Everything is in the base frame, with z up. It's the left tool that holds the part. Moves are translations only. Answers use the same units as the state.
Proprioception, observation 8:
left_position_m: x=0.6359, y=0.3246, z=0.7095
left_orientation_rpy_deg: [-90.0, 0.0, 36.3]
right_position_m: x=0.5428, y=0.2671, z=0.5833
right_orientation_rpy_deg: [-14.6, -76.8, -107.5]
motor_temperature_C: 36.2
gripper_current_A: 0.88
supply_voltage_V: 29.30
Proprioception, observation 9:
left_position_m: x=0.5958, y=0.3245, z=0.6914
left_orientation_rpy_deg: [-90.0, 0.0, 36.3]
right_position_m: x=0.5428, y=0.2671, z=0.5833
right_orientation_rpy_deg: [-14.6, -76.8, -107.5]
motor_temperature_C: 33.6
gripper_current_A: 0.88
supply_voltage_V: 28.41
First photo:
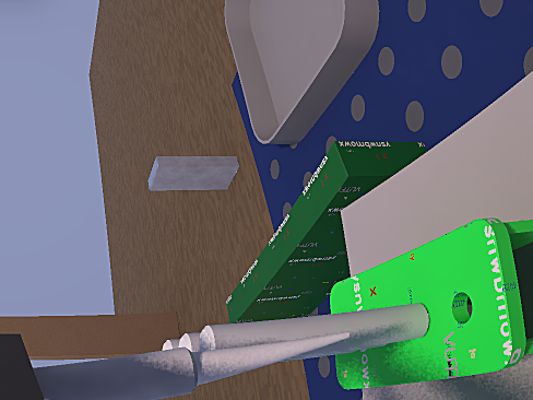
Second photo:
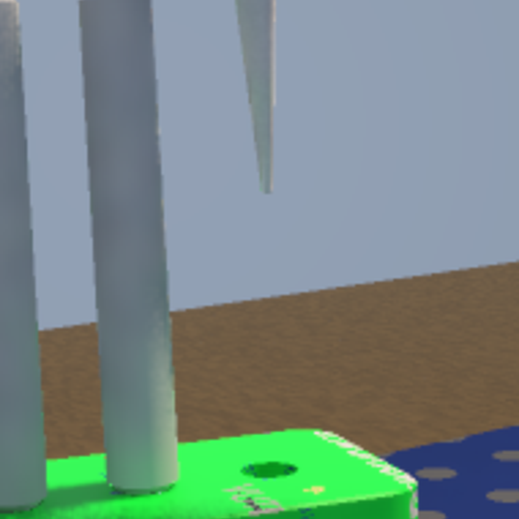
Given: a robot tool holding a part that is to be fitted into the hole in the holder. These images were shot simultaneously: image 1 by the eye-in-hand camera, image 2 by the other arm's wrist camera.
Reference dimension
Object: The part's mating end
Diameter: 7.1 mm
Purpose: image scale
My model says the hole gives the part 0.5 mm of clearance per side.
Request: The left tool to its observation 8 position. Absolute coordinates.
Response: x=0.6359, y=0.3246, z=0.7095
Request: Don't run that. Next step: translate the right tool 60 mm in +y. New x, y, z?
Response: x=0.5428, y=0.3271, z=0.5833
